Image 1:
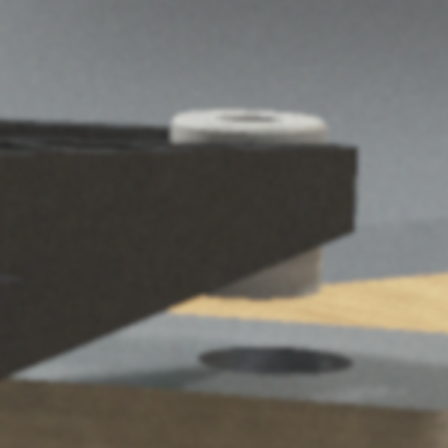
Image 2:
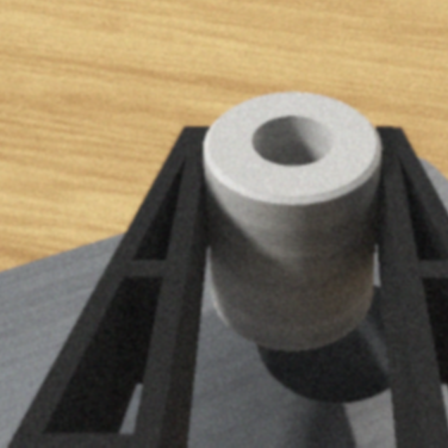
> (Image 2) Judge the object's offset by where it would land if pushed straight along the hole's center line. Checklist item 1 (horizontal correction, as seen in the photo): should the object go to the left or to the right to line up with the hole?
Right

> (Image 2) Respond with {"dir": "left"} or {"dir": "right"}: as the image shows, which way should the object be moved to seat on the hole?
{"dir": "right"}

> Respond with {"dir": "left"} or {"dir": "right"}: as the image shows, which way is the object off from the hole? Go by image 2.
{"dir": "left"}
